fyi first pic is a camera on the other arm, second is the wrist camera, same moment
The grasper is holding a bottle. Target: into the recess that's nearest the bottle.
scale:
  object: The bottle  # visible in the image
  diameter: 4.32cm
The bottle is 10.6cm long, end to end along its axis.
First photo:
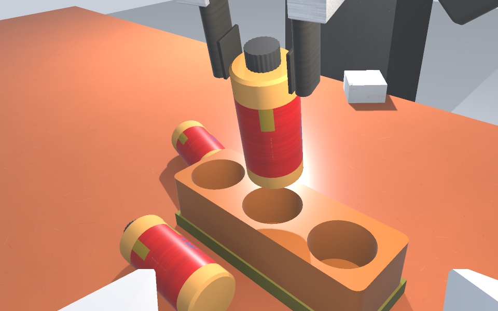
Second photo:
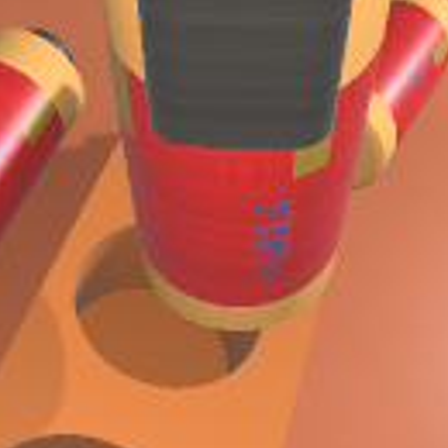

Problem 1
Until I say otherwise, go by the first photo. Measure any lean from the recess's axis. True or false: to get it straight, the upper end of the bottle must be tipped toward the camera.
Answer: False
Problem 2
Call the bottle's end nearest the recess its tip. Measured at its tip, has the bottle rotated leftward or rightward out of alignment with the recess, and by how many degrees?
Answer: Rightward, 4°
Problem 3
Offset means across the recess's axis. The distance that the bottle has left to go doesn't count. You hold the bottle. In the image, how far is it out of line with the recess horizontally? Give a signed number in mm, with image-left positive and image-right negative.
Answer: -2.6 mm
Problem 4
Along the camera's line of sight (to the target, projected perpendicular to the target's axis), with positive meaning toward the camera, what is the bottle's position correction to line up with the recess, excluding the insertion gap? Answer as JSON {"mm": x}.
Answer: {"mm": 10.7}
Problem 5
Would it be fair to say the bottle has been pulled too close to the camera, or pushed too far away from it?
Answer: pushed
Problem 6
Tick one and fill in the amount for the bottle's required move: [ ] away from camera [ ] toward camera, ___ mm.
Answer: Toward camera, 10.7 mm
